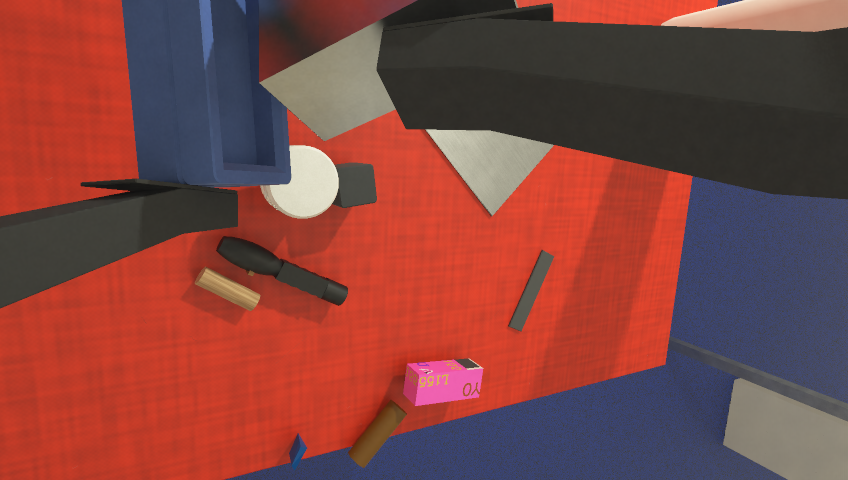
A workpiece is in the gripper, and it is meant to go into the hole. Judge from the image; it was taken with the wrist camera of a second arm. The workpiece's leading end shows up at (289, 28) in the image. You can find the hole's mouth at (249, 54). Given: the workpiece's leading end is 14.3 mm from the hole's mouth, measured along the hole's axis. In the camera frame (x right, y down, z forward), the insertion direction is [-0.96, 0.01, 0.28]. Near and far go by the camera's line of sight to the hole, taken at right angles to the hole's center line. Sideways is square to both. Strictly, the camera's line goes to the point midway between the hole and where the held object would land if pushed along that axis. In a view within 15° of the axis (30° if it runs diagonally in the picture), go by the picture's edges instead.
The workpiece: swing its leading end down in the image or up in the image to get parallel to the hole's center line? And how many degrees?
17° up
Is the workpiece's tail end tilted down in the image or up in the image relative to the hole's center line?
up
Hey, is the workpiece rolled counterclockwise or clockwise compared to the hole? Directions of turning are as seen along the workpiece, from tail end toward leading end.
clockwise
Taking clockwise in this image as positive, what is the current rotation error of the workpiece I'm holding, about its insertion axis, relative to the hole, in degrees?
+28°
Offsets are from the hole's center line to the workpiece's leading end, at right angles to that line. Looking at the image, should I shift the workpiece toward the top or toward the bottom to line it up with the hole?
Shift it toward the bottom of the image.
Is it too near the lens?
Yes
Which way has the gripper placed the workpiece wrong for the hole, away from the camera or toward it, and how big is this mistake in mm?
Toward the camera, 2 mm.
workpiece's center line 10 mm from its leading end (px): (323, 9)
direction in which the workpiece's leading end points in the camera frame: [-0.90, 0.31, 0.31]
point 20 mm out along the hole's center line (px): (318, 45)
